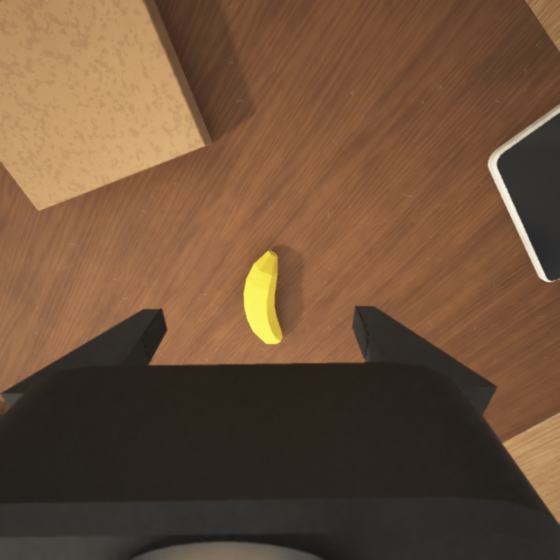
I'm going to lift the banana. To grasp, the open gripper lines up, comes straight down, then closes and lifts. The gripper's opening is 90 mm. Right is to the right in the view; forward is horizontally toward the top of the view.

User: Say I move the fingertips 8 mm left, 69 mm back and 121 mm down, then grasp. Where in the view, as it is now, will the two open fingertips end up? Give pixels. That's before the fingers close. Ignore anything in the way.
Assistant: (213, 301) and (306, 300)

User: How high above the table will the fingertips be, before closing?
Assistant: 8 mm

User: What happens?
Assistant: It's held firmly, and lifts cleanly.
